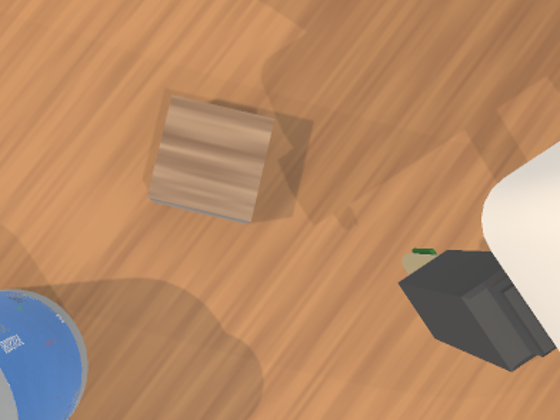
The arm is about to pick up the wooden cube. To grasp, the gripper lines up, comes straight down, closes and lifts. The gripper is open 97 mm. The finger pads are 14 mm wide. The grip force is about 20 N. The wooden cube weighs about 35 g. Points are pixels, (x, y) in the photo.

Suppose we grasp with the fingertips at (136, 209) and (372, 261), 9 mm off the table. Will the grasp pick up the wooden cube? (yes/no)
no
